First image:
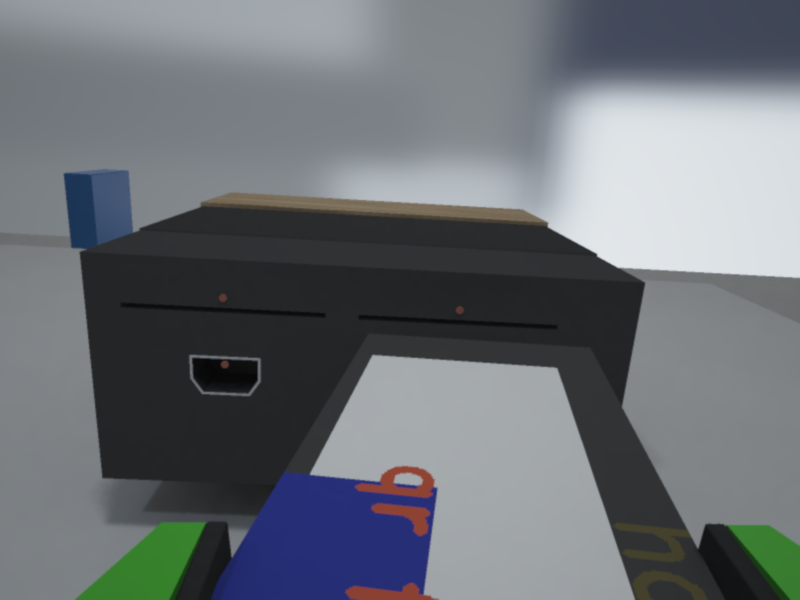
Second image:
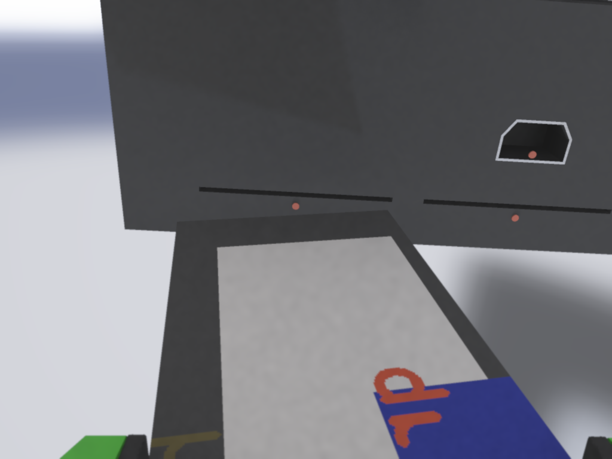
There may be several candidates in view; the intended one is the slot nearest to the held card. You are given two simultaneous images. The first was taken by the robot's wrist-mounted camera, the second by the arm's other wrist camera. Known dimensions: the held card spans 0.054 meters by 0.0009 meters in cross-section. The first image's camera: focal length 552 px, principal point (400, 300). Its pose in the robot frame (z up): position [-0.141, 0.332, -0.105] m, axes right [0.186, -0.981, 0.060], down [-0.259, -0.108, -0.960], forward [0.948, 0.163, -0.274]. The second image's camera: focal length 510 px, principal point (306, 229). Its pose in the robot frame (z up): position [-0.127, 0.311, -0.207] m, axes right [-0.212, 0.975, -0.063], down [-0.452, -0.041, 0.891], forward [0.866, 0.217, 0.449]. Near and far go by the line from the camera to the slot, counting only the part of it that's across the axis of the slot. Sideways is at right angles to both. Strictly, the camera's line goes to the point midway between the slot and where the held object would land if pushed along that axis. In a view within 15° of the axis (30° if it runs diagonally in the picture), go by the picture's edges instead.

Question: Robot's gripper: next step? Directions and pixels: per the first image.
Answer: Tilt the held card's rear end 8.4 degrees to the right and 4.1 degrees further from the camera, pivoting on its tip. Turn it 2.5 degrees clockwise, as seen from its rear end. Shift the held card 2 mm to the left and 1 mm nearer to the camera. Then push it straight in.
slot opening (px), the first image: (458, 322)
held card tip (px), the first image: (476, 341)
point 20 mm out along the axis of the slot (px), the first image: (468, 348)
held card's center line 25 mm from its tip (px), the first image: (475, 383)
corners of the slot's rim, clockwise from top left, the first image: (362, 314), (554, 324), (553, 329), (361, 319)
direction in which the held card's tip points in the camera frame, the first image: [0.14, -0.27, 0.95]
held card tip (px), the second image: (285, 216)
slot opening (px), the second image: (296, 194)
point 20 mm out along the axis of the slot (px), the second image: (295, 226)
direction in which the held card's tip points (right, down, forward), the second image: [-0.17, -0.45, 0.88]
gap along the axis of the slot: 15 mm
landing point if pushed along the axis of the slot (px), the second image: (287, 194)
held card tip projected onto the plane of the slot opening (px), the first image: (468, 322)
